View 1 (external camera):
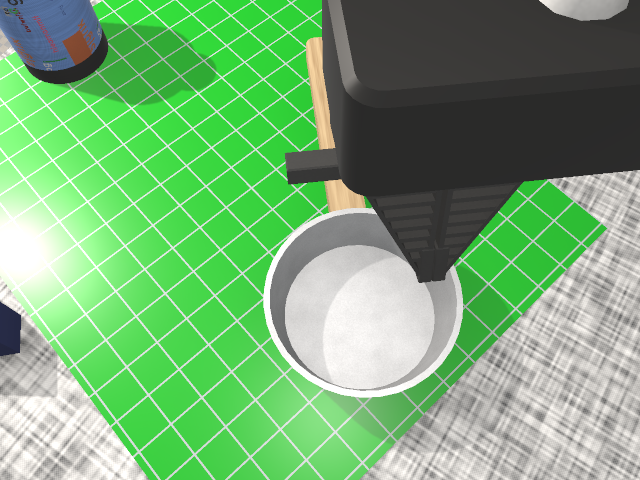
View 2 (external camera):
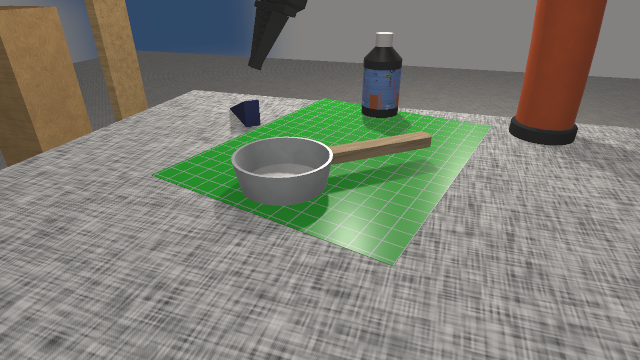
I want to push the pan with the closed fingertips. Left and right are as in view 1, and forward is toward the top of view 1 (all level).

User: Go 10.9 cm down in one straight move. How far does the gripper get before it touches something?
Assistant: All the way
